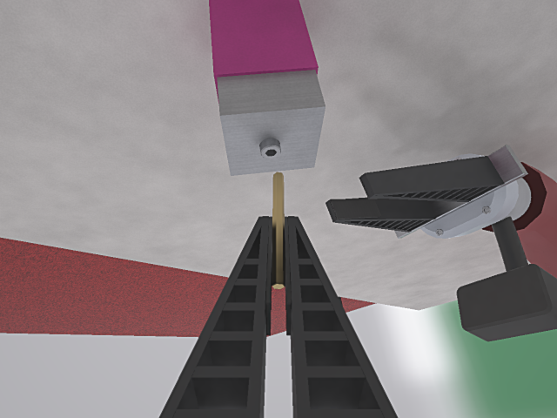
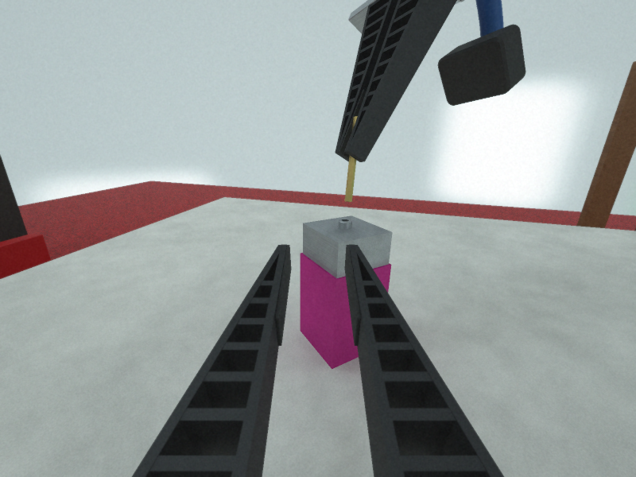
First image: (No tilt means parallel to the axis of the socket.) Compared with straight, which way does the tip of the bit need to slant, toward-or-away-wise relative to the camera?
Toward the camera
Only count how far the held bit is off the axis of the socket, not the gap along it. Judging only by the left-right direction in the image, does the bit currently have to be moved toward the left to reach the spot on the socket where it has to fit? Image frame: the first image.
Yes
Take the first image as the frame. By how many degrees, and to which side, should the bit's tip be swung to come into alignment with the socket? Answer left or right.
7 degrees, left
